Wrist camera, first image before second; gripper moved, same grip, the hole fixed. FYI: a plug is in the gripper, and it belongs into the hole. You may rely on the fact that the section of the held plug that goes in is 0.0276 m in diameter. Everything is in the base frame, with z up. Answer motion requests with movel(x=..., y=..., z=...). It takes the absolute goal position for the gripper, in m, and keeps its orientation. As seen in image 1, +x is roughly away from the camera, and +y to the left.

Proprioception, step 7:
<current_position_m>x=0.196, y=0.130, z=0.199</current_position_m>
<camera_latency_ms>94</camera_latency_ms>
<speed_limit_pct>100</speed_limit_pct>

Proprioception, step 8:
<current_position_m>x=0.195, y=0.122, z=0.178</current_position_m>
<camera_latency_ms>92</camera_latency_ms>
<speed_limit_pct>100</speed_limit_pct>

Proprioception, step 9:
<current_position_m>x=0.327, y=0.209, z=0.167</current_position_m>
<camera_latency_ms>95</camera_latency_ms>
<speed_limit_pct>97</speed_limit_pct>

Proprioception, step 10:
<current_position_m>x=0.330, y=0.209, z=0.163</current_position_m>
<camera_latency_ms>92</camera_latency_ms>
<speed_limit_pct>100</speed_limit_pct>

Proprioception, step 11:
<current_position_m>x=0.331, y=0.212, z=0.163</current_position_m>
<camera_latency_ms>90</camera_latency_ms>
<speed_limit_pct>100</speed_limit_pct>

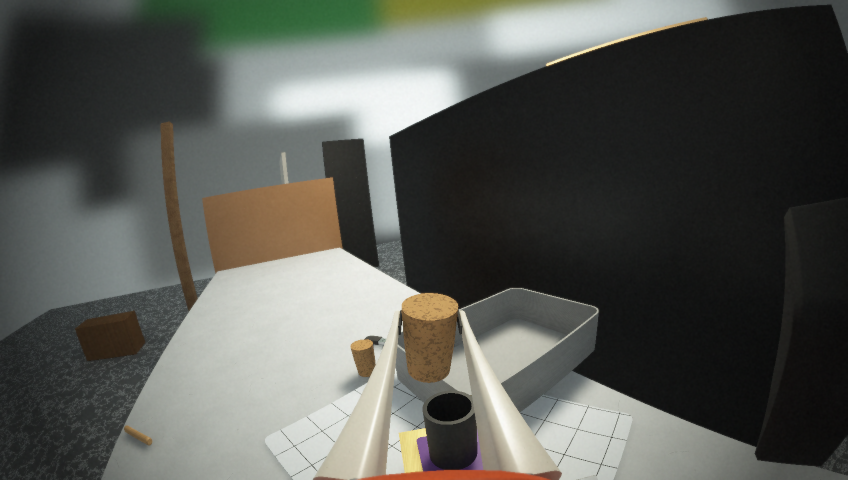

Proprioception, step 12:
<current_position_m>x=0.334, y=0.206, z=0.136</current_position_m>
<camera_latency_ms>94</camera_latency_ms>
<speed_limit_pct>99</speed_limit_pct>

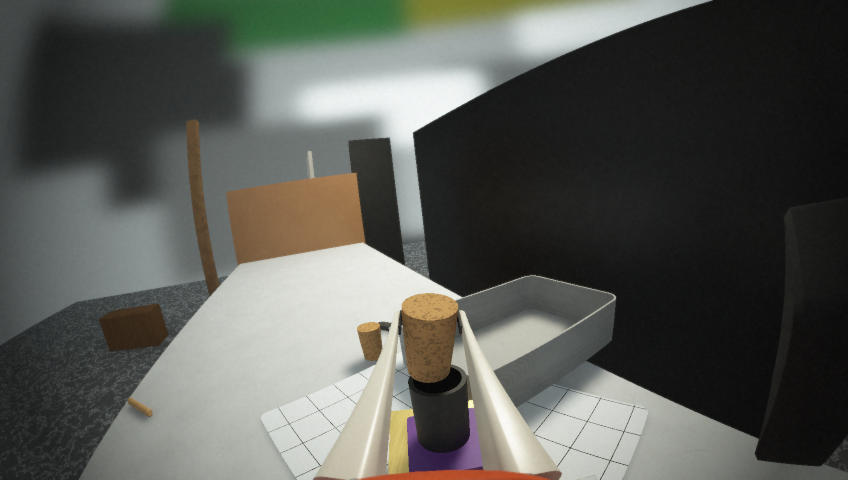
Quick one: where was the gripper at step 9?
x=0.327, y=0.209, z=0.167
